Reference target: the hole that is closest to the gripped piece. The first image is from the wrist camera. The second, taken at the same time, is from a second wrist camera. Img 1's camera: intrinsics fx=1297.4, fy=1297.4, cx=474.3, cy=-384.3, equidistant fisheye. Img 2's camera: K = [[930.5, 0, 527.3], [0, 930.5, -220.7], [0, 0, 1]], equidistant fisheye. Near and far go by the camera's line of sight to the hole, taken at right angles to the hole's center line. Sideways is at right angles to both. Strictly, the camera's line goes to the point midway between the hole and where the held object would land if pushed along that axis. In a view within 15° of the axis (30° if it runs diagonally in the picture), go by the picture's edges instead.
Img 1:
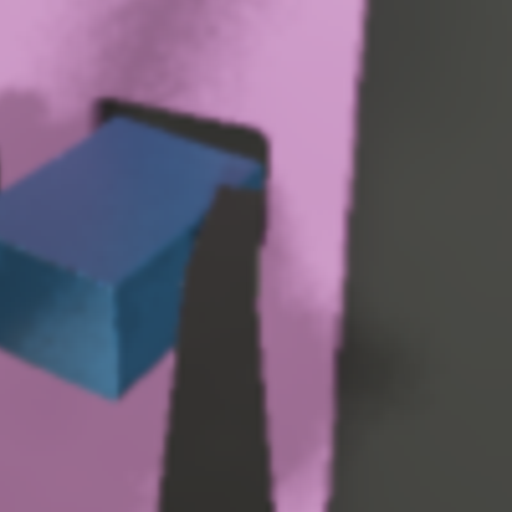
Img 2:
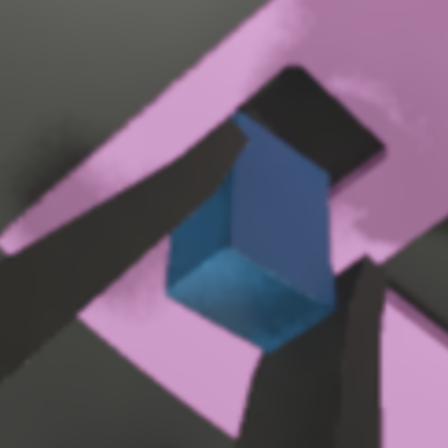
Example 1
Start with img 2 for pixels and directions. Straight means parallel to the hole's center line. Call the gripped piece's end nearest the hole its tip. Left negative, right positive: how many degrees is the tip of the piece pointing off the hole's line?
-12°
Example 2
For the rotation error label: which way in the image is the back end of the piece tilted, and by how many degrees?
Right, 12°
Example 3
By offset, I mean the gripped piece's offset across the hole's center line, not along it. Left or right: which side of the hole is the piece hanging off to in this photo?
left
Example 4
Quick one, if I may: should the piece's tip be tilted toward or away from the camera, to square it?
Away
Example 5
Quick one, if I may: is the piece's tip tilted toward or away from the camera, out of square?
Toward
